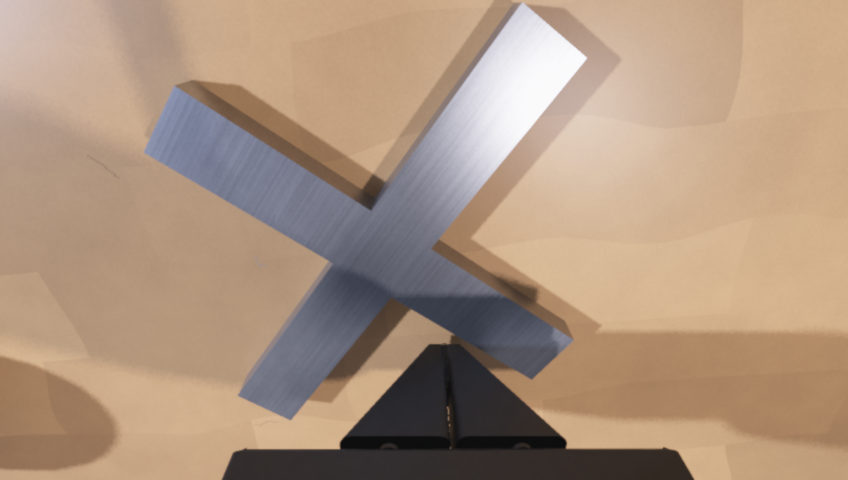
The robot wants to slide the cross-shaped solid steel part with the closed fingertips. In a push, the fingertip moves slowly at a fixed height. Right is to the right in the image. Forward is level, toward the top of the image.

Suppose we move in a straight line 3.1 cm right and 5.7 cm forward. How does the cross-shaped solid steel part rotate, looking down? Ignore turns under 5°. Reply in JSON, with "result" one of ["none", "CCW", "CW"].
{"result": "CCW"}

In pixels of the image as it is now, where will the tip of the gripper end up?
[544, 212]

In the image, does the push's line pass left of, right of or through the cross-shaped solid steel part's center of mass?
Right of it

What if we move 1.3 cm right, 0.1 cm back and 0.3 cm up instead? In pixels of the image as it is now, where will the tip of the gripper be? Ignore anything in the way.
[480, 362]
